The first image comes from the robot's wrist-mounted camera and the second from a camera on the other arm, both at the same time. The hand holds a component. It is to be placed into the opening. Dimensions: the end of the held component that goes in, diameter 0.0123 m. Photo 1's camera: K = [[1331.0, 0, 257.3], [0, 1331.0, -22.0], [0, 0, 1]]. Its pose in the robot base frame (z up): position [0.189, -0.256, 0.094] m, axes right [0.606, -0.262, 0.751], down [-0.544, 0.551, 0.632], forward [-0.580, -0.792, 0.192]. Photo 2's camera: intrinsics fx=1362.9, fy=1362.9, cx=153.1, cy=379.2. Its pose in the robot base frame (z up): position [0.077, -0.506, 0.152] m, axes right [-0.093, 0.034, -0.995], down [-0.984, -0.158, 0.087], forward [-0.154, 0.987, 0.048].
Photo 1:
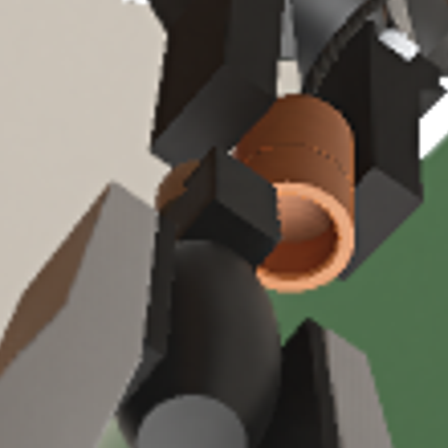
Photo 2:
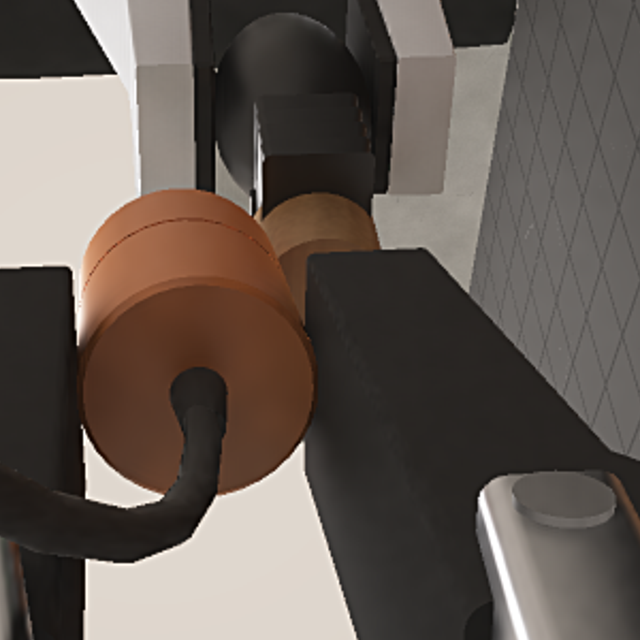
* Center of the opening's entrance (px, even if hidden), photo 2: [179, 286]
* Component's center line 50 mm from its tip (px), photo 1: [193, 404]
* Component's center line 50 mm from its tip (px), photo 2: [283, 75]
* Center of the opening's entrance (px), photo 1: [287, 237]
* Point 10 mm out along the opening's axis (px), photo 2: [173, 251]
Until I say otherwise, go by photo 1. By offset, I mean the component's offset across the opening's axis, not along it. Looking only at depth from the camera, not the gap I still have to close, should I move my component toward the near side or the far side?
Toward the far side.
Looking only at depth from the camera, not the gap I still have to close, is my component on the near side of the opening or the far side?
It's on the near side.
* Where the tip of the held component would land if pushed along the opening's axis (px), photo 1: [201, 195]
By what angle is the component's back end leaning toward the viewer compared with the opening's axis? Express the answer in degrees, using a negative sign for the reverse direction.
12
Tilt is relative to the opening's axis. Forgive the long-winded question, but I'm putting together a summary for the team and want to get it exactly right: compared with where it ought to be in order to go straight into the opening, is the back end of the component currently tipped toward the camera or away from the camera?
Toward
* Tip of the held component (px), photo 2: [323, 293]
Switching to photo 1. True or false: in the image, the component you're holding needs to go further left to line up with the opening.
False
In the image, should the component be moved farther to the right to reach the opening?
Yes
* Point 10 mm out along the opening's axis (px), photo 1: [284, 284]
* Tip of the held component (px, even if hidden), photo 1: [200, 201]
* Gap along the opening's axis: 1.4 mm
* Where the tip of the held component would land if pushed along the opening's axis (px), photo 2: [325, 298]
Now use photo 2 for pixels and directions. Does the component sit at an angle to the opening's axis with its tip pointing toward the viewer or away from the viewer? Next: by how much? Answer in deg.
Away, 11°
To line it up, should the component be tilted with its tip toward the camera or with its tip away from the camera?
Tilt it 11° with its tip toward the camera.
